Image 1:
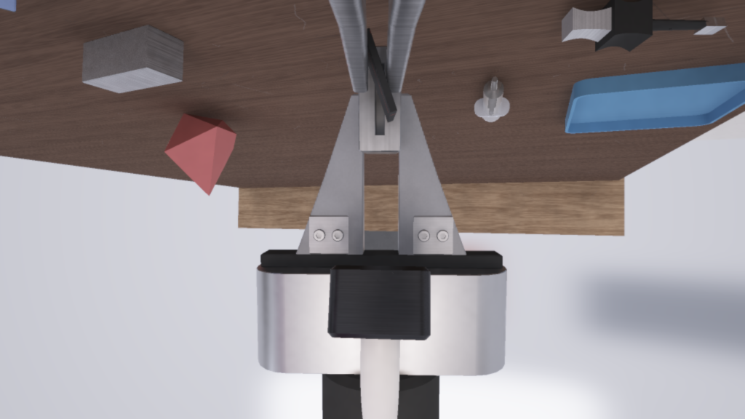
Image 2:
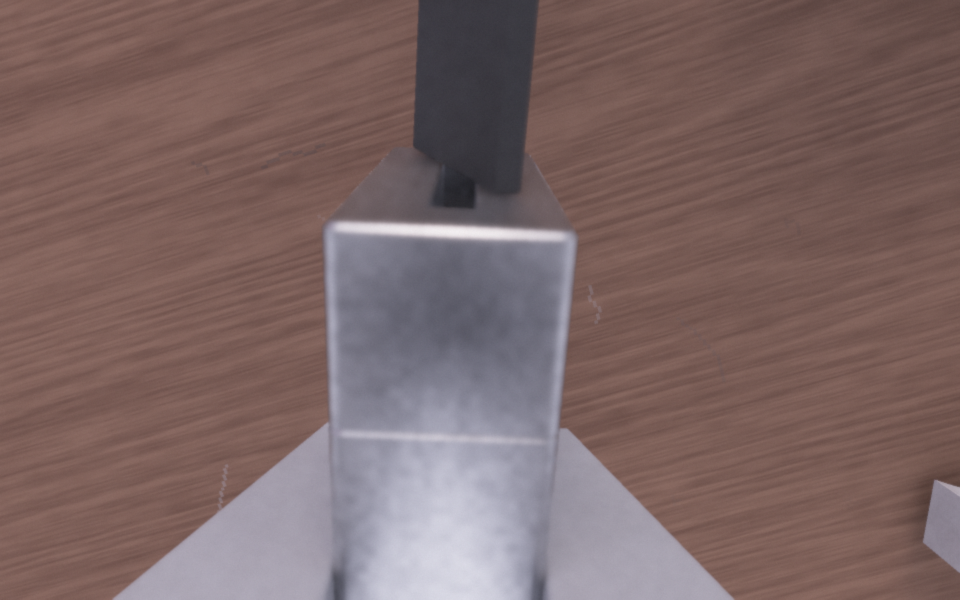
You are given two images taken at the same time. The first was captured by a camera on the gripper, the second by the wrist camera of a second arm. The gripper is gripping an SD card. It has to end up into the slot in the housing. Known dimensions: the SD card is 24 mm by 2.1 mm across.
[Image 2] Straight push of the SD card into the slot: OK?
Not yet. Twist the SD card 19° clockwise, as seen from its tail end. Shift the SD card 3.4 mm to the near side. Then push it straight in.

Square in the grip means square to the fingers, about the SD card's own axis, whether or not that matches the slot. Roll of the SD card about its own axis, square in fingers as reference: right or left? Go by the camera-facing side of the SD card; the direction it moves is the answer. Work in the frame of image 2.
Right
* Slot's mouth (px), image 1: (379, 99)
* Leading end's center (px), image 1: (379, 89)
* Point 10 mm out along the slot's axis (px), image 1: (379, 95)
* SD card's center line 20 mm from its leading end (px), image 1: (379, 78)
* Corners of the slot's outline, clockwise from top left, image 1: (375, 63), (384, 63), (384, 134), (375, 134)
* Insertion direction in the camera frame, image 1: [0.03, -0.12, 0.99]
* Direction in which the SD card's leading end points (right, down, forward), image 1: [0.00, -0.12, 0.99]
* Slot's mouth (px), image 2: (457, 176)
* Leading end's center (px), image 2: (457, 167)
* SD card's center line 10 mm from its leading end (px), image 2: (464, 48)
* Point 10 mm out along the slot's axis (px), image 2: (462, 51)
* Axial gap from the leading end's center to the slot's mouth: 0.3 mm
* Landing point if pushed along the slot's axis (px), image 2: (457, 170)
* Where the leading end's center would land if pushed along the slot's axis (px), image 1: (379, 89)
